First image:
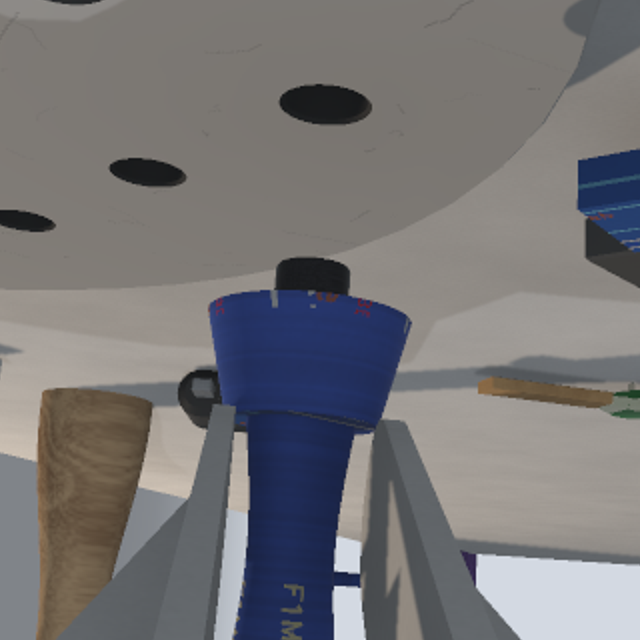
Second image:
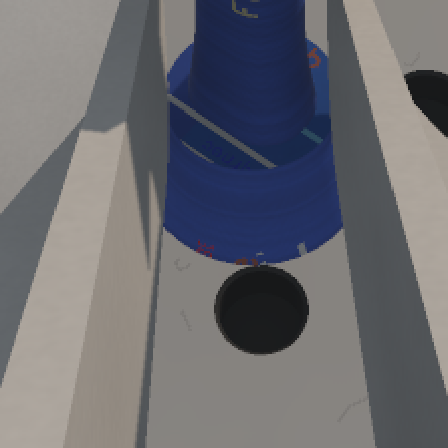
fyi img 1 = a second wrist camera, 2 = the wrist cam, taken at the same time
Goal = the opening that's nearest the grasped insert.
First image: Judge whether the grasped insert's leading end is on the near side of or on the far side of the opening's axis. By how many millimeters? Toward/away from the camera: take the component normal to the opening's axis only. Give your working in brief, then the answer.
The first image: leading end at (313, 267), opening at (325, 105)
The second image: leading end at (254, 193), opening at (261, 308)
Let g be the gap along the axis, d the offset away from the first image's camera, and s the offset to the right in the first image
s ≈ 0.1 mm
In the first image it looks 18.3 mm out along the axis: 0.91 g + 0.42 d = 18.3
In the second image it looks 11.6 mm out along the axis: 0.44 g + 0.89 d - 0.05 s = 11.6
Solving: g = 18.3 mm, d = 4.0 mm
=> far side, 4.0 mm
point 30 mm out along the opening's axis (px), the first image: (305, 359)
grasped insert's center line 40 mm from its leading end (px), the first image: (285, 628)
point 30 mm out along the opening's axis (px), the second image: (257, 164)
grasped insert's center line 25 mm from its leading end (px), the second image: (250, 49)
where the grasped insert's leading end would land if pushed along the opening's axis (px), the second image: (257, 277)
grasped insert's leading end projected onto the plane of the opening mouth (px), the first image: (325, 119)
